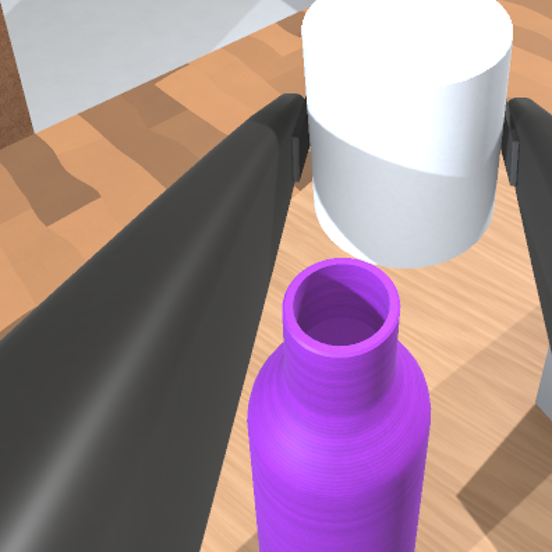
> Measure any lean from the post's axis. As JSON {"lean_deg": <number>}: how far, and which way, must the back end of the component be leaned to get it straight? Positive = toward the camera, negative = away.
{"lean_deg": -2}
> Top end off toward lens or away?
toward
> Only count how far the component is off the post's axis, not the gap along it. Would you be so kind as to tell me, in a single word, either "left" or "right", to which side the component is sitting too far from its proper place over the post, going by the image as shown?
right
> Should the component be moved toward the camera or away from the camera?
away from the camera
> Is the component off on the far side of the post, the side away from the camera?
No
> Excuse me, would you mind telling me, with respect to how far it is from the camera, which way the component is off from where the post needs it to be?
Too near the camera
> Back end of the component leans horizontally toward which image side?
Left
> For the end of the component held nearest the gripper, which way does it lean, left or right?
left
